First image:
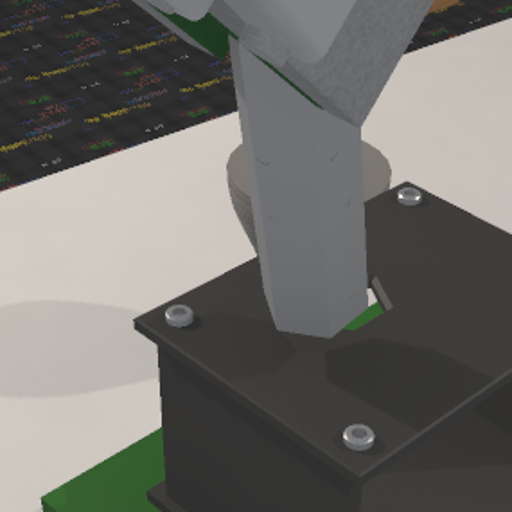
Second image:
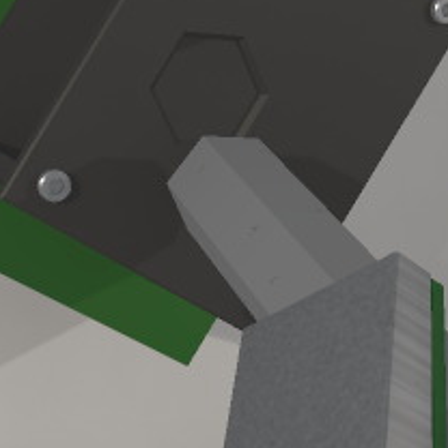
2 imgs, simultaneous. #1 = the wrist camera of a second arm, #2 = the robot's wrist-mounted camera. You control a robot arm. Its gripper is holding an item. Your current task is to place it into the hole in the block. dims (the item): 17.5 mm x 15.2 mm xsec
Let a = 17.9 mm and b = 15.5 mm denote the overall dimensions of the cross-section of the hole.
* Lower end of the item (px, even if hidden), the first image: x=315, y=301
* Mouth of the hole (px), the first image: x=337, y=296
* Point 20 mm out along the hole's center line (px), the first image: x=343, y=196
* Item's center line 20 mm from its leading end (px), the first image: x=307, y=209
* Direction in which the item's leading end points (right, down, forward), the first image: [0.06, 0.60, 0.80]
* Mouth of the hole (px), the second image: x=211, y=91
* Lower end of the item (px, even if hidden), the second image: x=221, y=182
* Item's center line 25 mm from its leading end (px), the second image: x=288, y=261
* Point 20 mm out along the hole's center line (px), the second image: x=272, y=113
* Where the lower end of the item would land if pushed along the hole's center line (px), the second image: x=200, y=173
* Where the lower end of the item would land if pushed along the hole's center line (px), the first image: x=314, y=337
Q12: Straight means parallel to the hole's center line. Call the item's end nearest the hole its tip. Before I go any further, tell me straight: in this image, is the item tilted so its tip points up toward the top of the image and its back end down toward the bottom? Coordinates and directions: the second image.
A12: Yes
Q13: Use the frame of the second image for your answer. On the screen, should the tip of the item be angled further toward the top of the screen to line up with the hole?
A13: No
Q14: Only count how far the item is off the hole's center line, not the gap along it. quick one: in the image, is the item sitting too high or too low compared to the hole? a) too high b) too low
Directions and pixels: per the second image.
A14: b
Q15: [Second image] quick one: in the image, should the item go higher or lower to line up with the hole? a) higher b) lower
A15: a
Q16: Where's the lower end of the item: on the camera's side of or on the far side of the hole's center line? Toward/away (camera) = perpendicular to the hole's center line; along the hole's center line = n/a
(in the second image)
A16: Far side
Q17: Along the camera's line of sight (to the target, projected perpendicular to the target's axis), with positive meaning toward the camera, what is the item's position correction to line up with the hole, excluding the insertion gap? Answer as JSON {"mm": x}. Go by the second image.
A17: {"mm": 3.3}
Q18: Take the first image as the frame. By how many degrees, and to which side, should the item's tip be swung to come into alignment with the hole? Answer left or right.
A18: 5 degrees, left
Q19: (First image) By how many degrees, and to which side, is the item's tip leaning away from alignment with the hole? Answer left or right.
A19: 5 degrees, right
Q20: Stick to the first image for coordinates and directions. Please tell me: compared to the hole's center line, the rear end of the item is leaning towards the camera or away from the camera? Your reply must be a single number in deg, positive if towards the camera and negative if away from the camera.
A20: 12
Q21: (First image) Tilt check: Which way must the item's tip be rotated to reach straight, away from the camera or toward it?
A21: The tip must be rotated 12° toward the camera.
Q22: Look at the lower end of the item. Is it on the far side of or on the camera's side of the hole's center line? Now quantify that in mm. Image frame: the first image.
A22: 12.1 mm to the camera's side
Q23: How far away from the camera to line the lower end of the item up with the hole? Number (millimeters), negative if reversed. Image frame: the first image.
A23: 12.1
